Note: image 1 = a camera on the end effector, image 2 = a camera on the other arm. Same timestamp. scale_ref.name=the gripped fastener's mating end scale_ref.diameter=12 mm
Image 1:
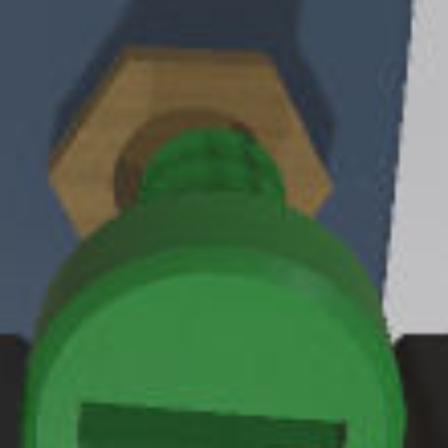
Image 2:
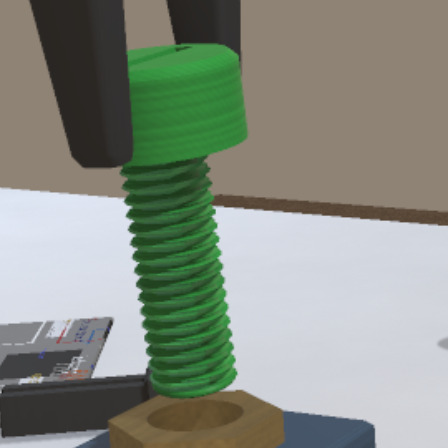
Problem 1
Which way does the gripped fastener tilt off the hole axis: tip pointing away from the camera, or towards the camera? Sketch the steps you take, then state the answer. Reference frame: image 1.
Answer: If it were straight, the gripped fastener would be seen about 20° from end-on
It's seen about 18° from end-on
Its tail end leans 20 - 18 = 2° towards the camera, so its tip points away from the camera
=> Away

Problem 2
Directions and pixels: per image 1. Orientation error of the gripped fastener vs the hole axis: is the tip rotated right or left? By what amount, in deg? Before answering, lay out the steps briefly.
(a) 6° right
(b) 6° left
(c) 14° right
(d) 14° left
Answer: Tip at [211, 194]
30 mm back along its center line: [211, 337]
If it were straight, that would be at [261, 337]
The difference has a component of 46.8 px left
At about 15.26 px/mm, that's 46.8 / 15.26 = 3.1 mm
Its tail end leans asin(3.1 / 30) = 6° that way, so its tip points right
=> a

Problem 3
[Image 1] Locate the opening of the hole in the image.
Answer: [192, 183]

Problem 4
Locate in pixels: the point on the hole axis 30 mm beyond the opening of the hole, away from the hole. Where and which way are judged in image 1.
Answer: [235, 320]

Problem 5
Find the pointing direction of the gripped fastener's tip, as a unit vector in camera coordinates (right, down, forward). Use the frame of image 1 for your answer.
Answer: [0.00, -0.16, 0.99]

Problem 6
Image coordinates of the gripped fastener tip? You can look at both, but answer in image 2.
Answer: [194, 382]

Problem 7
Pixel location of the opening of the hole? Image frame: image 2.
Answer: [195, 415]

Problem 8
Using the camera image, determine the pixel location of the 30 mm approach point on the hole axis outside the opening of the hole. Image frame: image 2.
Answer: [178, 197]

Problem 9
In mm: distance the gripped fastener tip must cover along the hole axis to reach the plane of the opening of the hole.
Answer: 4.2 mm

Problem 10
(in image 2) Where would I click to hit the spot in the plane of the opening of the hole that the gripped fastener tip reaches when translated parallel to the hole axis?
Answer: [197, 412]

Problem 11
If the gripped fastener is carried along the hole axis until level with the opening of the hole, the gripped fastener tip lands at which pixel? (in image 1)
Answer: [206, 178]

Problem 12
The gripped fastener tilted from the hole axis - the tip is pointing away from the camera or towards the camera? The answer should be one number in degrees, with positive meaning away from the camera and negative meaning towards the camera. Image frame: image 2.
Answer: 5

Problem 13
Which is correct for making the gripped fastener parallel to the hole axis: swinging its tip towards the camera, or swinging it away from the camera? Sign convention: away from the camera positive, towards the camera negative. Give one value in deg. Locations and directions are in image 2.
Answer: -5
